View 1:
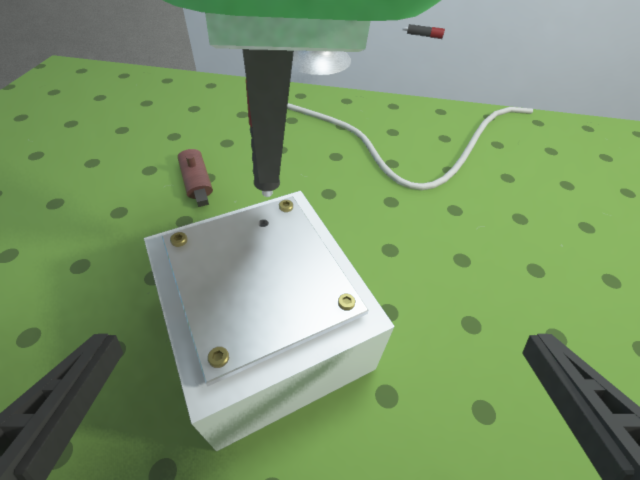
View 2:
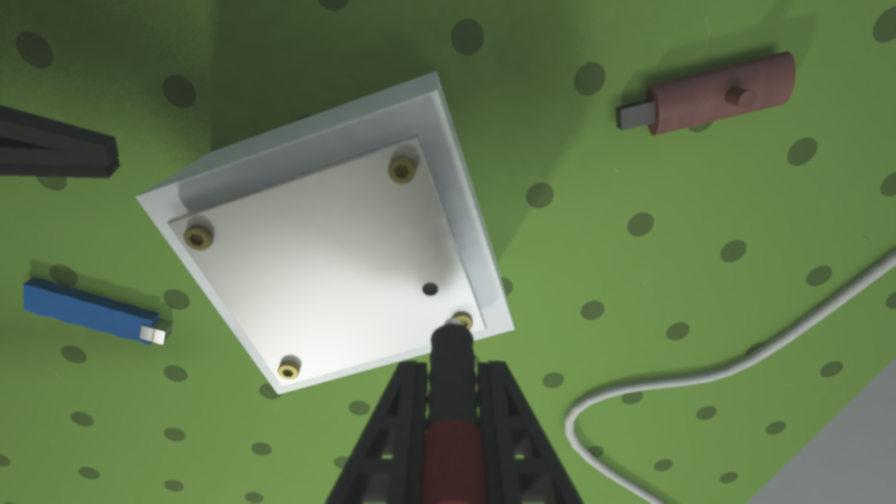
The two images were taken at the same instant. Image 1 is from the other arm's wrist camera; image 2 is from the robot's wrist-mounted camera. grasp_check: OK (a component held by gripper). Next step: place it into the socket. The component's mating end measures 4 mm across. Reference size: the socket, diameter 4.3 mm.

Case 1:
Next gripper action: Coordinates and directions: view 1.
Swing the component's rear end 2° left, pivoting on its tip. Move the component 3 mm left and 5 mm closer to the camera. Then guide it straight in.
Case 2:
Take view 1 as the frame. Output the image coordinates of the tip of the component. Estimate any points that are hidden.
[267, 193]
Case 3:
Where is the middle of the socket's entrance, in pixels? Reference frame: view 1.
[263, 223]
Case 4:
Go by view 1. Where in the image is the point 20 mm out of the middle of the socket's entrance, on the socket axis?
[258, 184]
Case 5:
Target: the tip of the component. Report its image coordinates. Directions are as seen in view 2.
[451, 324]
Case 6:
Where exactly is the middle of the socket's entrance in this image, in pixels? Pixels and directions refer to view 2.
[430, 289]
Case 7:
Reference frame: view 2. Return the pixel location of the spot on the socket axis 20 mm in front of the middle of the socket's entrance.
[429, 341]
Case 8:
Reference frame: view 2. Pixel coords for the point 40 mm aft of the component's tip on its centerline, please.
[453, 492]
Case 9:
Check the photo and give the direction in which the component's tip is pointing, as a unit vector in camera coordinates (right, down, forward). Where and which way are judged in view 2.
[0.00, -0.51, 0.86]
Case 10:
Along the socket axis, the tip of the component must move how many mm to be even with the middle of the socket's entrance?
11 mm
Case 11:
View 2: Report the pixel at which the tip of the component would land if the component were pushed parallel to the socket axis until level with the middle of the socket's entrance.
[450, 297]
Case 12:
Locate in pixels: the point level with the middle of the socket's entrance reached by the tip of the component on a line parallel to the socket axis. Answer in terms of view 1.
[269, 213]
